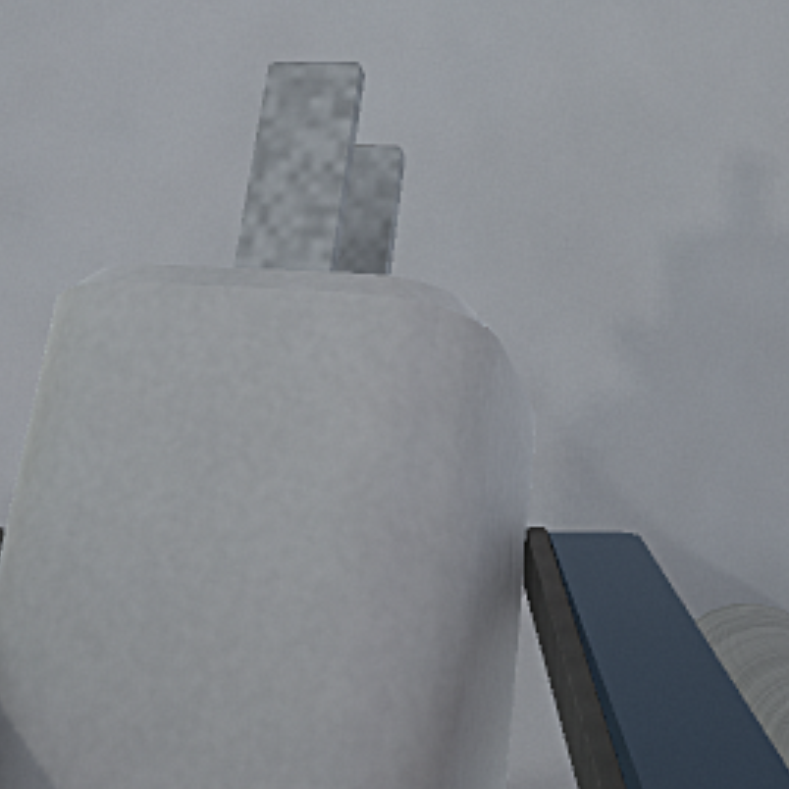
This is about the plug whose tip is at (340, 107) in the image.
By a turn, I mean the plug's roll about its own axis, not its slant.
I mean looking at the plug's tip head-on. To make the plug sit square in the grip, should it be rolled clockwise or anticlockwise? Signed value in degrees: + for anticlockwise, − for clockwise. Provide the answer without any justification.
16
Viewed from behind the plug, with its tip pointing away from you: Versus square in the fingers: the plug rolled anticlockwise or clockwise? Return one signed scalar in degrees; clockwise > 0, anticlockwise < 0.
-16
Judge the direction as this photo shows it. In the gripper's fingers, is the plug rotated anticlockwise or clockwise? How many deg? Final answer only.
16° anticlockwise
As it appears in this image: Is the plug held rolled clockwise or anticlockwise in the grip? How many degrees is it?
16° anticlockwise
